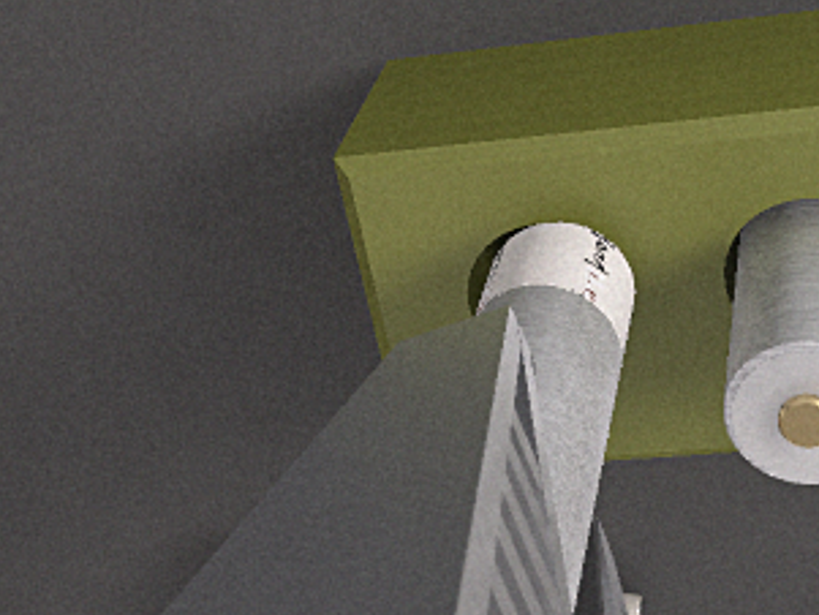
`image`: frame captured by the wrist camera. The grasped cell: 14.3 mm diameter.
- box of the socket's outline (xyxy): [467, 224, 633, 371]
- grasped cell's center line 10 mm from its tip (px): (548, 337)
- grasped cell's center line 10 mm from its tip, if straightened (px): (548, 337)
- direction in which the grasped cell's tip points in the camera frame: [0.16, -0.40, 0.90]
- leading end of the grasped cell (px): (562, 285)
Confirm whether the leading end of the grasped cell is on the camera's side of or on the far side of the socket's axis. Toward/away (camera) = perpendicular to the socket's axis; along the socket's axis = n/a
camera's side
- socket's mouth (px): (550, 299)
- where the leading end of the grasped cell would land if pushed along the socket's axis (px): (565, 276)
